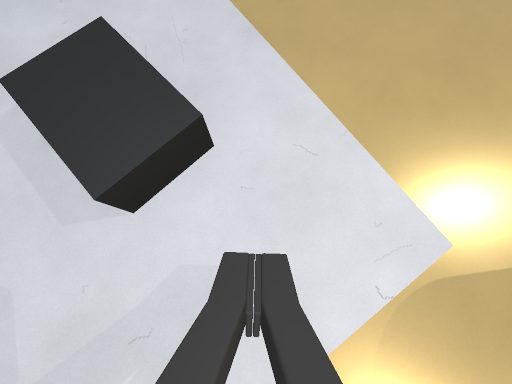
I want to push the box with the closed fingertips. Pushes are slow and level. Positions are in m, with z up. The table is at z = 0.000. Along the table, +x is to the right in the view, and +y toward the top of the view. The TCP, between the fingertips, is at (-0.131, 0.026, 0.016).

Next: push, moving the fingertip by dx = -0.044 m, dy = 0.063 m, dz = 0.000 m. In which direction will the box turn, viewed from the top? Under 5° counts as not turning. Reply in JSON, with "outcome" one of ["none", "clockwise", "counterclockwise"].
{"outcome": "counterclockwise"}

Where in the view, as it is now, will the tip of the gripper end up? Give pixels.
(157, 116)

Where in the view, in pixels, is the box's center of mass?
(117, 116)
